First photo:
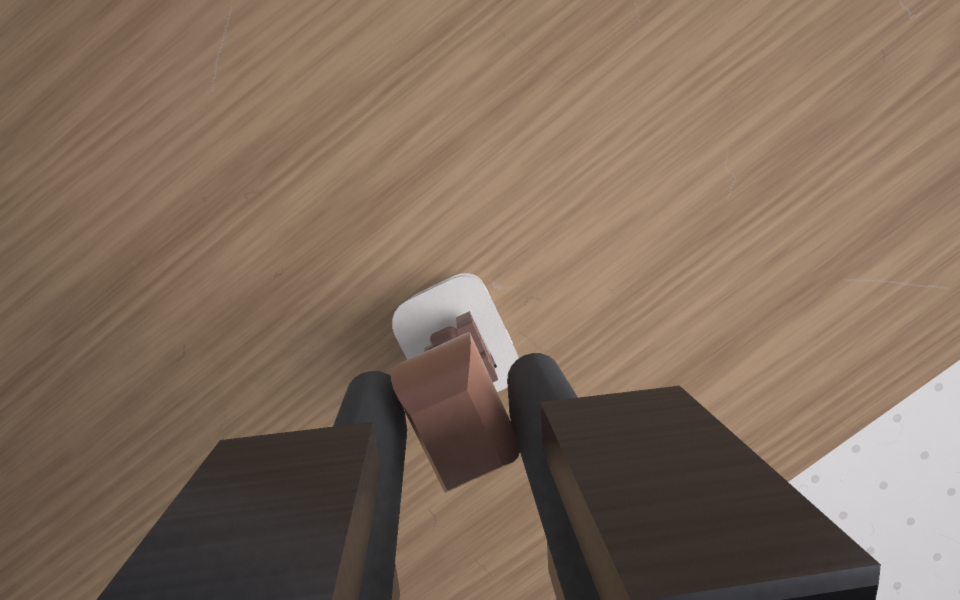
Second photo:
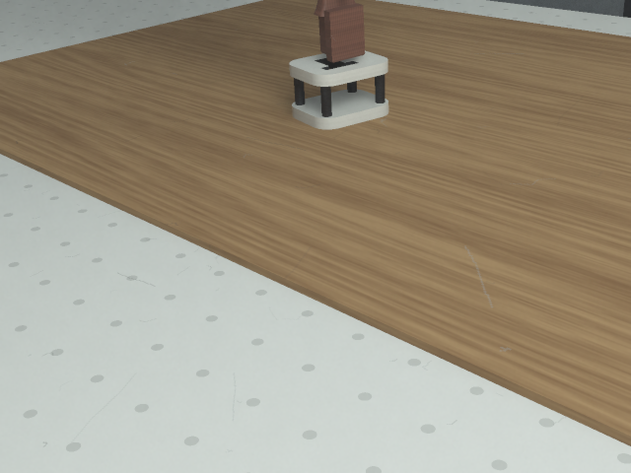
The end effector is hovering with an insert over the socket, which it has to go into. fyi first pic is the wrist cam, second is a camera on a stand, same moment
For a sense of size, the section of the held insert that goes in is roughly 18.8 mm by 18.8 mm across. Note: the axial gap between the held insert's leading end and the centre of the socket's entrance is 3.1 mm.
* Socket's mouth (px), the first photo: (461, 354)
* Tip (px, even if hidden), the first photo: (455, 346)
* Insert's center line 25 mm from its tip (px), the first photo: (456, 365)
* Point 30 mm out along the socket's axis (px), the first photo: (458, 377)
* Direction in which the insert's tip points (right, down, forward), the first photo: [-0.05, -0.12, 0.99]
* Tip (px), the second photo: (338, 54)
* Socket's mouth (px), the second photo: (331, 62)
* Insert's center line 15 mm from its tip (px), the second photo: (336, 24)
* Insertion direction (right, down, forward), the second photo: [0.05, 0.90, 0.44]
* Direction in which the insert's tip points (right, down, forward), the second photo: [0.06, 0.88, 0.47]
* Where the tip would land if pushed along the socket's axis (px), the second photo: (338, 61)
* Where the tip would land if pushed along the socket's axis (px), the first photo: (456, 344)
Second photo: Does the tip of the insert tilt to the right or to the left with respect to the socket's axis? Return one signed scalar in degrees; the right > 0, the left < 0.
0.7
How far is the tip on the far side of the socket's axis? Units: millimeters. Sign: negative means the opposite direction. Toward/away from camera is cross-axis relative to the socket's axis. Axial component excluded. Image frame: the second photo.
2.2
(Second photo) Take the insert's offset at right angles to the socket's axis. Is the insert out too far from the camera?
Yes
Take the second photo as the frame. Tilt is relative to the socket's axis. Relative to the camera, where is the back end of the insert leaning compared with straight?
Toward the camera
